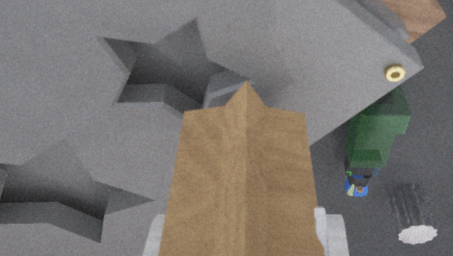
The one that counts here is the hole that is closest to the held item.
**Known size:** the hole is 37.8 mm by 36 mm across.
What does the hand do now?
Tilt the held item's back end 3.5° away from the camera, pivoting on its tip. Roll it 18.4° clockwise, as seen from its back end. Move the held item 20.1 mm left and 7.4 mm toward the camera. Then guide it straight in.
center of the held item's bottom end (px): (244, 122)
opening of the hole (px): (172, 78)
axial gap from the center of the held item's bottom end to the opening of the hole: 5.2 mm
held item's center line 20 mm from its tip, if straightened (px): (239, 194)
